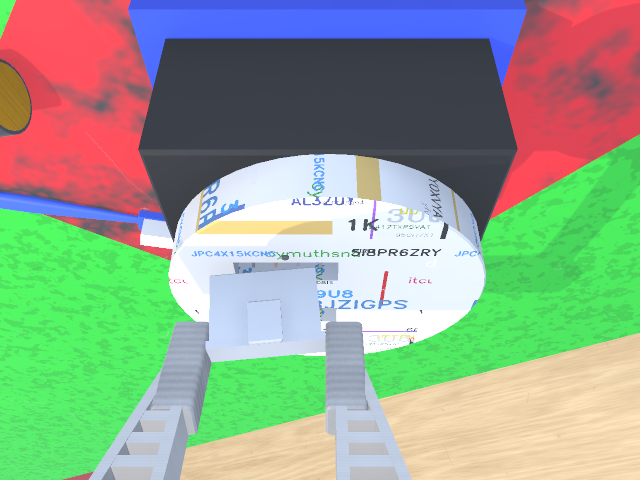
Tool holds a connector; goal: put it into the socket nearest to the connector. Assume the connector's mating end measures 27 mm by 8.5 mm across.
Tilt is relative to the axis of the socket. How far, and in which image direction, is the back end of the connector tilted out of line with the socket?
6° to the right
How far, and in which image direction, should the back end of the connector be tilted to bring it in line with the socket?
6° to the left
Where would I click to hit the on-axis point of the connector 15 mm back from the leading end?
[266, 331]
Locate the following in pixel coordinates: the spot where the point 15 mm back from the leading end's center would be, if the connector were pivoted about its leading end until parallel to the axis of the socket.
[260, 330]
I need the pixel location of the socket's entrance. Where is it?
[286, 271]
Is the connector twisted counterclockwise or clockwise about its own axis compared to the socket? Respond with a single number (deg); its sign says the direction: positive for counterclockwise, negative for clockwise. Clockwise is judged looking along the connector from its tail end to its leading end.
0
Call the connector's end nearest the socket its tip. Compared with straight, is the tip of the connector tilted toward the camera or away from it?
The tip is tilted 2° toward the camera.
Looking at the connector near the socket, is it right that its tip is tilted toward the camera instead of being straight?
Yes
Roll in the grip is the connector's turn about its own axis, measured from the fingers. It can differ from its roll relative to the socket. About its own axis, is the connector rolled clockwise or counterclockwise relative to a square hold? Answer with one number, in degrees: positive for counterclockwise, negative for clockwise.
0
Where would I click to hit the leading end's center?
[263, 278]
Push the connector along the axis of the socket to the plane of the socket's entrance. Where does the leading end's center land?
[264, 269]
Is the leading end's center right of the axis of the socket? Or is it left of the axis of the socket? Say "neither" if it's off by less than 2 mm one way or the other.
Left
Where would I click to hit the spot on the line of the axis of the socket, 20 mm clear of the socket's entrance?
[283, 341]
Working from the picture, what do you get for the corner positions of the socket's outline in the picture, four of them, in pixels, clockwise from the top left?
[232, 262], [338, 262], [337, 280], [237, 280]
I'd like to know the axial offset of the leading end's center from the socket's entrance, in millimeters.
3 mm
